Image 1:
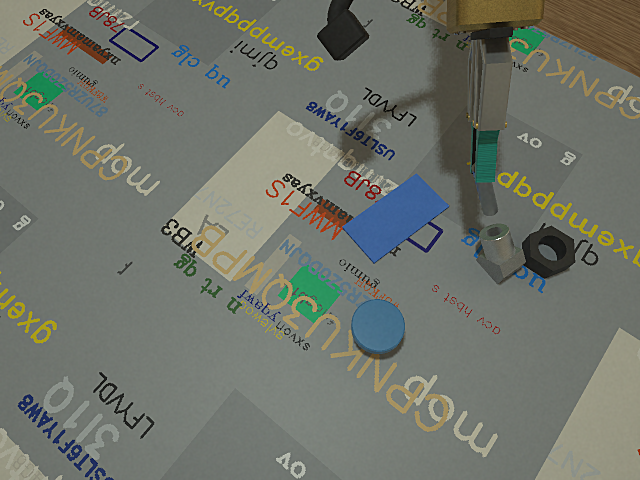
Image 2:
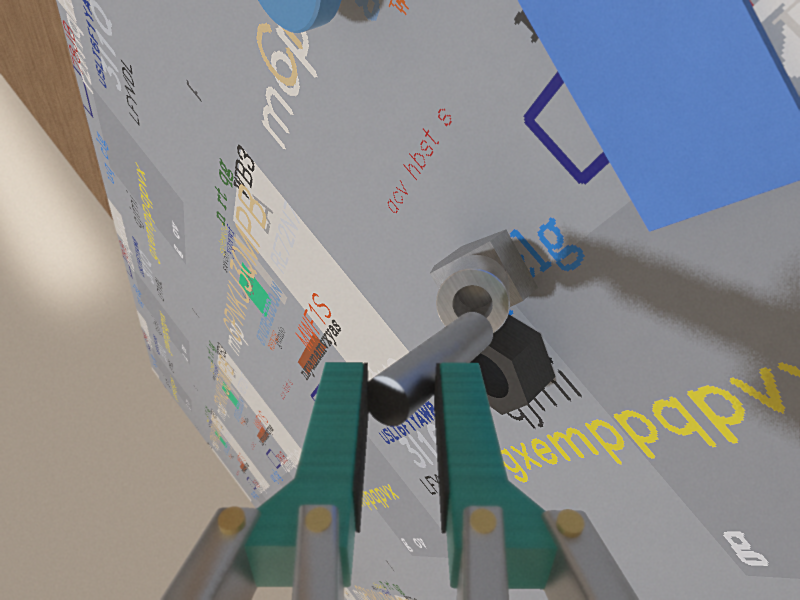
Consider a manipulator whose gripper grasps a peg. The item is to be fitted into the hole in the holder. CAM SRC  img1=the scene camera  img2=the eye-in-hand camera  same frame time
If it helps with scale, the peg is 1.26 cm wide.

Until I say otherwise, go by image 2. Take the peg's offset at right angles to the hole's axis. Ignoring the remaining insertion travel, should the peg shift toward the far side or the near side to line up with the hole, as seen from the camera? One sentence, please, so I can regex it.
It should shift toward the near side.
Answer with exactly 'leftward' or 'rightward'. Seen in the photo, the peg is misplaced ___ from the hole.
rightward
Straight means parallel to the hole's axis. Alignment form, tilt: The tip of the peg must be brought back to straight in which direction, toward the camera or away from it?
The tip must be brought back 3.2° away from the camera.
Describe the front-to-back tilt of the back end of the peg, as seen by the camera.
Leaning away from the camera
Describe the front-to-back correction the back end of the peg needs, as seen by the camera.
Leaning toward the camera
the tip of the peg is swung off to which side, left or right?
right
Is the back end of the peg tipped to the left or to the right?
left
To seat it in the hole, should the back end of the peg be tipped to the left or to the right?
right
